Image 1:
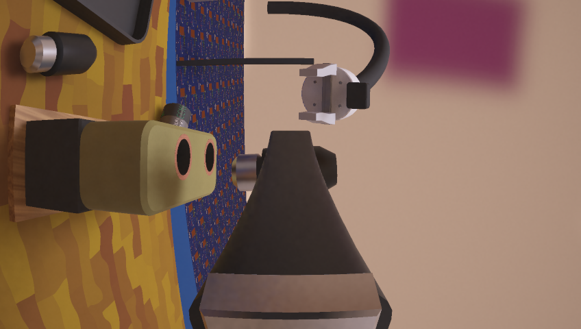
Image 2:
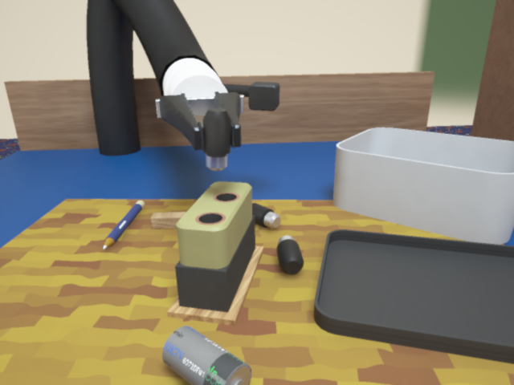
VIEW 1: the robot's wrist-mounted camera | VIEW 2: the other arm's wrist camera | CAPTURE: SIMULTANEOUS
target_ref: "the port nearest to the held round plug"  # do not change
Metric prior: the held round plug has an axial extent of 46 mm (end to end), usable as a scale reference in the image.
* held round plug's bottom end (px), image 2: (216, 168)
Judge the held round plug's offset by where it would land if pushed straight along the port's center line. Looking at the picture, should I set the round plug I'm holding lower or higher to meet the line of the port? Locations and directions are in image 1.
higher
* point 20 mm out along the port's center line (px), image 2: (225, 174)
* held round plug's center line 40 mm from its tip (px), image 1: (322, 169)
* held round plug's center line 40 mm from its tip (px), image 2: (217, 118)
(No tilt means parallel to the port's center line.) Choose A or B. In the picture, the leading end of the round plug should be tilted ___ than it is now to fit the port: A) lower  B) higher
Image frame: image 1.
B
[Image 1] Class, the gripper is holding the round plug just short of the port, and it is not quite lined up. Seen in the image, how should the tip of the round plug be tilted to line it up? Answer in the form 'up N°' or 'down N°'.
up 4.1°
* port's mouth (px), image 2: (226, 197)
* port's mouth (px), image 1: (183, 157)
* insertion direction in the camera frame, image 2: [0.02, 0.93, 0.36]
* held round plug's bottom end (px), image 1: (234, 173)
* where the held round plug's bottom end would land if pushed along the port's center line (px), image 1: (184, 171)
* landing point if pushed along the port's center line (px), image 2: (218, 197)
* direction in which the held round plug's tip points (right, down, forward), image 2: [-0.05, 0.92, 0.39]
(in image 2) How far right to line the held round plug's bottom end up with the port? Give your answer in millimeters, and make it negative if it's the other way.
7
